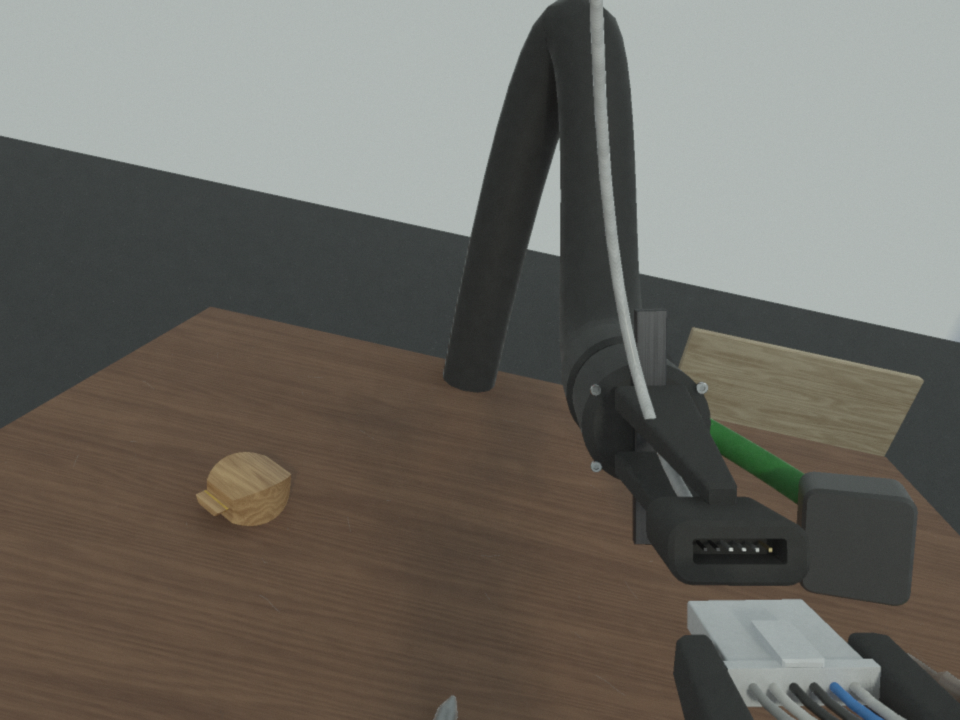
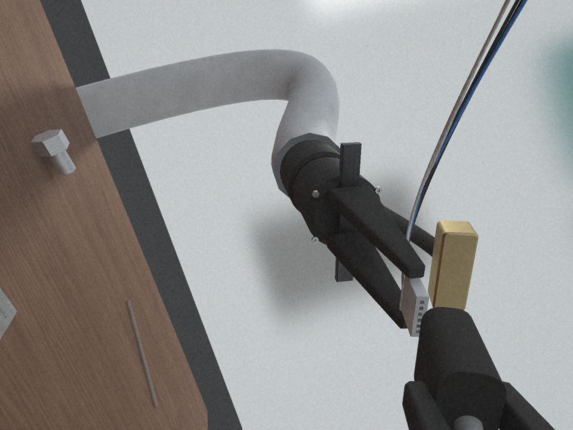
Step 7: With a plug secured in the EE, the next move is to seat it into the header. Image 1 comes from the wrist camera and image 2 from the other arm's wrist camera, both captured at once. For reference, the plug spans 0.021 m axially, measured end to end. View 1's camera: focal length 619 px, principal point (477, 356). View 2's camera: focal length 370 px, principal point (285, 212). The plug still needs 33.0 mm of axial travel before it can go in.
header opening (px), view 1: (739, 551)
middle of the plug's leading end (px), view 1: (744, 613)
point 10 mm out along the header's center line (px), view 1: (755, 564)
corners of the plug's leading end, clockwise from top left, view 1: (687, 600), (802, 598), (801, 627), (686, 628)
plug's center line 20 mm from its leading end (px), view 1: (799, 681)
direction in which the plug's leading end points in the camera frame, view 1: [0.01, -0.10, 0.99]
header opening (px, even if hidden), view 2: (443, 349)
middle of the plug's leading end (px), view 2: (419, 317)
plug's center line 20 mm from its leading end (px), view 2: (408, 290)
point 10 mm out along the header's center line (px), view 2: (438, 330)
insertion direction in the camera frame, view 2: [-0.20, 0.31, -0.93]
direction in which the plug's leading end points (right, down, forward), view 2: [-0.07, 0.38, -0.92]
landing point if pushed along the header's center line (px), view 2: (434, 373)
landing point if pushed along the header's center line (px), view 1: (696, 559)

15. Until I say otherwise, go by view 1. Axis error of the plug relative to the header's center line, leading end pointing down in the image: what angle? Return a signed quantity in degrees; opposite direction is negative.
-7.1

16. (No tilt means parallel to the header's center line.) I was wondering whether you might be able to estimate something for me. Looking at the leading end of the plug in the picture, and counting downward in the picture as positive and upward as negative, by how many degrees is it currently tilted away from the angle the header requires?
-7.1°

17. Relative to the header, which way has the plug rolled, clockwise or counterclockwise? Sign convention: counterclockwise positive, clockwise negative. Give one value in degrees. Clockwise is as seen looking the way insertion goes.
-0.3

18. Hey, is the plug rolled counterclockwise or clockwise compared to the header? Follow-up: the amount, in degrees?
clockwise, 0.3 degrees

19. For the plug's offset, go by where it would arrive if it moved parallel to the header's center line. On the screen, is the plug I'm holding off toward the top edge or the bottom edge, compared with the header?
bottom

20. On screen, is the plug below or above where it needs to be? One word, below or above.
below

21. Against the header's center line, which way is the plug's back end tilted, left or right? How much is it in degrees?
right, 4.0 degrees

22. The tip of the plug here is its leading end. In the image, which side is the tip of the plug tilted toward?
Left

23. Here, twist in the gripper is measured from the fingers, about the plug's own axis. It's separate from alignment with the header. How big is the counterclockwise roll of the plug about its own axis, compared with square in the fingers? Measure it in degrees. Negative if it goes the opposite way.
0.0

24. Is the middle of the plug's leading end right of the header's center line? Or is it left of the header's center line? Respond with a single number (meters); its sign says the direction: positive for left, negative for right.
0.0101

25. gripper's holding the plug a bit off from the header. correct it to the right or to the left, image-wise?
to the right
